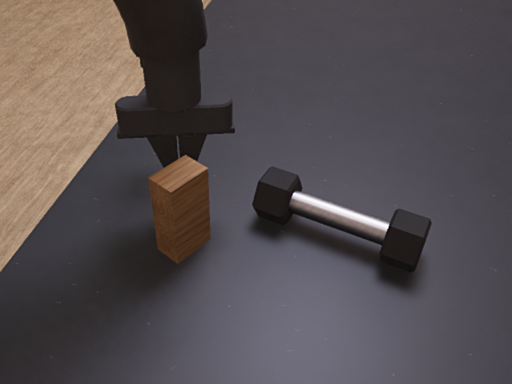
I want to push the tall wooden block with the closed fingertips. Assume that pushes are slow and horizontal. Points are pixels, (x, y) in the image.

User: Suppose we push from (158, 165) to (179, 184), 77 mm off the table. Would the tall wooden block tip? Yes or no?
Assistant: Yes
